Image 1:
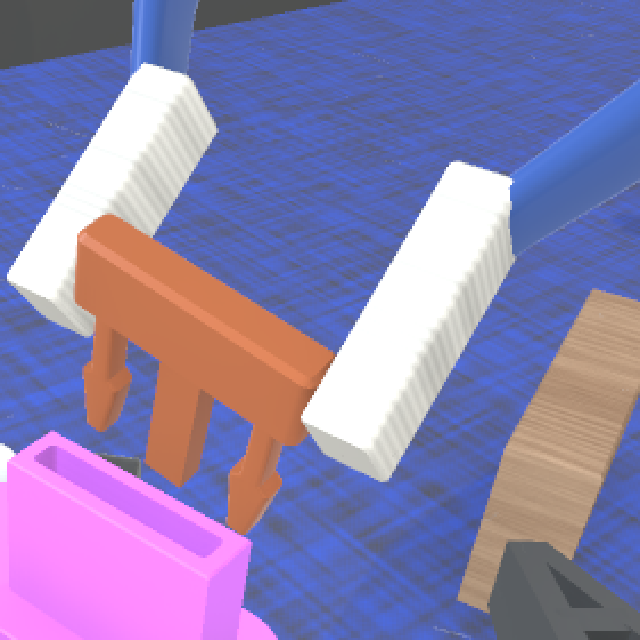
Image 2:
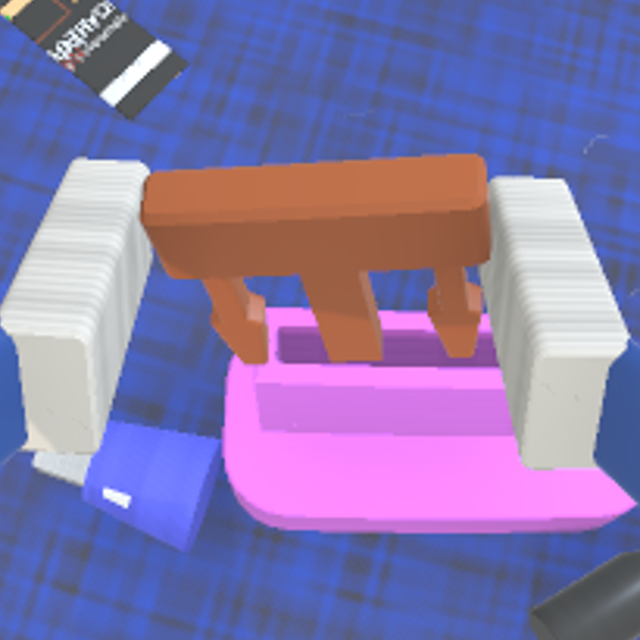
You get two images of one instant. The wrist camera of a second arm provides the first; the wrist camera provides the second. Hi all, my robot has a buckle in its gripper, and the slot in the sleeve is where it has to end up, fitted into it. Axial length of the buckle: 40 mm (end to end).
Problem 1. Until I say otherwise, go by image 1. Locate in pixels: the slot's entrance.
[124, 498]

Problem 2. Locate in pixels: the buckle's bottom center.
[171, 468]

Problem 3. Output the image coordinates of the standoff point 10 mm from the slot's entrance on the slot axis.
[127, 451]

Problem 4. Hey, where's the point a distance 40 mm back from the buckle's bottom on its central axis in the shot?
[204, 291]

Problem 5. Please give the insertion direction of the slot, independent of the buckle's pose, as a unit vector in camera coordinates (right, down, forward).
[-0.04, 0.80, 0.60]

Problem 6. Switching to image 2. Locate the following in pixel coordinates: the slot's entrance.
[402, 348]

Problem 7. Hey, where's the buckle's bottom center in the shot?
[357, 347]

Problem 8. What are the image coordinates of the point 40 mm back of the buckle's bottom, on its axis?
[307, 186]

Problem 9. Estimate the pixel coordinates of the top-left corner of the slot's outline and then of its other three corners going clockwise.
[276, 325], [525, 331], [527, 368], [275, 362]

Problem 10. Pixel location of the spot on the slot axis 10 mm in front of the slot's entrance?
[407, 327]

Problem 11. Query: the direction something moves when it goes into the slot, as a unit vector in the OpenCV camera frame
[-0.11, 0.52, 0.85]

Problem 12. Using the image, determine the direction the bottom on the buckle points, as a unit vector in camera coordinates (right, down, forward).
[0.09, 0.65, 0.75]

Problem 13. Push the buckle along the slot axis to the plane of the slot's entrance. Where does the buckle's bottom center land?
[354, 364]

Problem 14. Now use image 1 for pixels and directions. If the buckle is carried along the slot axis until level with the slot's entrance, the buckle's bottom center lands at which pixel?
[167, 508]

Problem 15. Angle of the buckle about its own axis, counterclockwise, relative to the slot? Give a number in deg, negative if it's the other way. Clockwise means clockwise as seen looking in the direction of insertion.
0

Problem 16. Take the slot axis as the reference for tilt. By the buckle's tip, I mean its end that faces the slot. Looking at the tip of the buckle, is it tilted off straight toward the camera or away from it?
Away

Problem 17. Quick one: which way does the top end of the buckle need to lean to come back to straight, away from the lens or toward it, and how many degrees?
Away from the lens, 15°

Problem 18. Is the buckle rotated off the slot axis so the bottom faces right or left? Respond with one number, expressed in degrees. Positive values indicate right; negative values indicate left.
-3

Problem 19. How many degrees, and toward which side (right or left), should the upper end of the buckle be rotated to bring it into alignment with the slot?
3° to the left

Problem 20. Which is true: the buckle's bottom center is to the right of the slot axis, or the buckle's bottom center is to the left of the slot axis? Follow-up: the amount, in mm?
Right, 7.3 mm

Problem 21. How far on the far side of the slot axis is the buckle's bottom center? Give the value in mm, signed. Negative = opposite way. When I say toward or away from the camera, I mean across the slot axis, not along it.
-1.9

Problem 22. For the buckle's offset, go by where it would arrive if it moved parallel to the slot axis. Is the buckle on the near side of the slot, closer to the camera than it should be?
Yes
